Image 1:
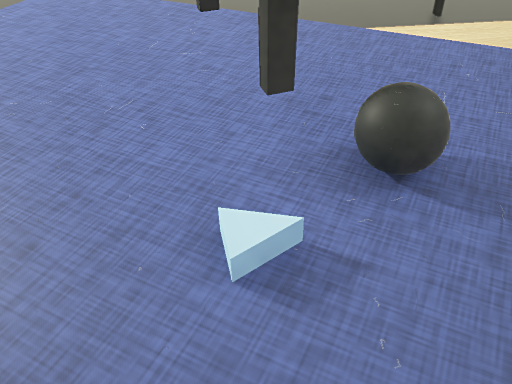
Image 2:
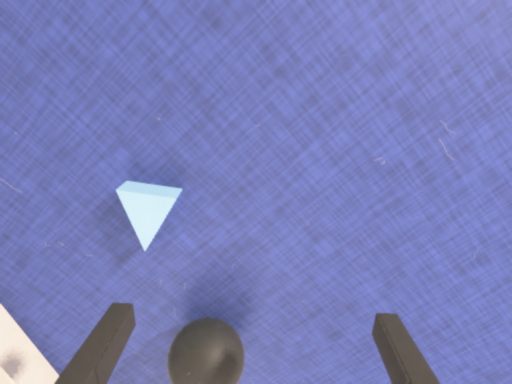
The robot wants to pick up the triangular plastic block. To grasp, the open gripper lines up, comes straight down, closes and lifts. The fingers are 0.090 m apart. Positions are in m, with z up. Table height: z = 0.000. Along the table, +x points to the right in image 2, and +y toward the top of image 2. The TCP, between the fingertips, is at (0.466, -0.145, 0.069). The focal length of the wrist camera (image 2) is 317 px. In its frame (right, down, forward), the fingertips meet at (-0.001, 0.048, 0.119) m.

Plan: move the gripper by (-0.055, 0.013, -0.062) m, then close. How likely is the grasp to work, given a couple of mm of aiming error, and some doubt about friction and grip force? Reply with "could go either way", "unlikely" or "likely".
likely
